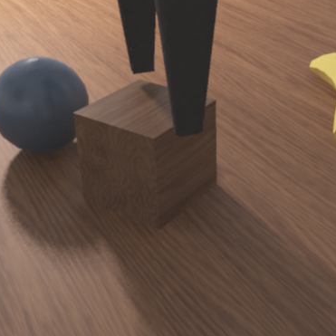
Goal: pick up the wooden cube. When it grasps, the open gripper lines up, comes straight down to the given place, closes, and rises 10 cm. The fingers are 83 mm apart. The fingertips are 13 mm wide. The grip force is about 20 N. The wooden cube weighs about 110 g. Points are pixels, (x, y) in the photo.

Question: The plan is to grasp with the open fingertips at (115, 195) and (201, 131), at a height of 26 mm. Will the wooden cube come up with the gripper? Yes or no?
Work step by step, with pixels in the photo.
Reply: Way in: clear.
The fingers overlap it by 30 mm from their tips.
Width at the pads: 56 mm
Once gripped, the pads press on it head-on.
Weight: about 110 g
Center of mass: (148, 150), 11 mm horizontally from the middle of where it's gripped
The pads can hold that.
Answer: Yes
